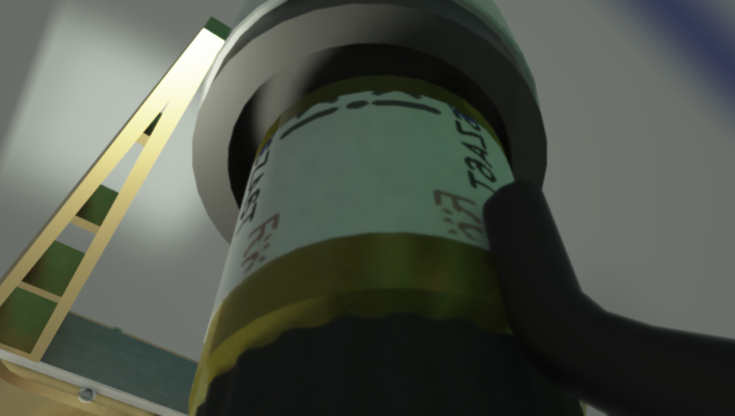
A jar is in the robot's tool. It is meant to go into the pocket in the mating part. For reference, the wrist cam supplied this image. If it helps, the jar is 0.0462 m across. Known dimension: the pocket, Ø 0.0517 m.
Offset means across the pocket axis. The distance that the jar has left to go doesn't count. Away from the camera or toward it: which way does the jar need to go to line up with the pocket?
toward
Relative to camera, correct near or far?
Near
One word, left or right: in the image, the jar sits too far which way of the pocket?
right
